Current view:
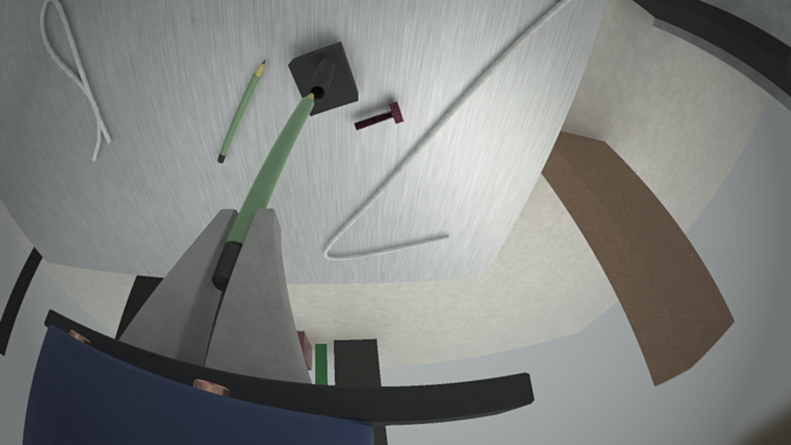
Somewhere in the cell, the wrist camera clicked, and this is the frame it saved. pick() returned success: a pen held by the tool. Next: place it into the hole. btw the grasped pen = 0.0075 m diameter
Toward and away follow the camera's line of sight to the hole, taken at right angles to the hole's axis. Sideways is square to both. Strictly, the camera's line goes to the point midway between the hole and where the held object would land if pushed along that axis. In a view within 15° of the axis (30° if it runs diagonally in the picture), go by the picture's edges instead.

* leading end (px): (313, 92)
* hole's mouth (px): (317, 92)
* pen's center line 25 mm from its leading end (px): (302, 111)
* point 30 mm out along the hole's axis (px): (309, 114)
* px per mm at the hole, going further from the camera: 1.6
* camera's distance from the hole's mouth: 16.6 cm
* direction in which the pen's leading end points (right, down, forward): [-0.03, -0.73, 0.68]
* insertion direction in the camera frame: [-0.11, -0.72, 0.68]
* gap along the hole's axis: 1.4 mm
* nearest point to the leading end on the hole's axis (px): (316, 93)
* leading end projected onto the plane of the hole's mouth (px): (313, 92)

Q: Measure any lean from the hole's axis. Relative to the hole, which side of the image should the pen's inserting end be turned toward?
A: Left

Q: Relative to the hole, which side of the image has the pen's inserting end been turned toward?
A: Right

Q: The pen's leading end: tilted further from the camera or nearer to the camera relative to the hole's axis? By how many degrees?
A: 2° nearer

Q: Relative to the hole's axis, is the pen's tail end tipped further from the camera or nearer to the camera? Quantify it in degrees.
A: 2° further

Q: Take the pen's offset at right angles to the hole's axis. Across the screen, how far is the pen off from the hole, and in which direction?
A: 2.1 mm to the left
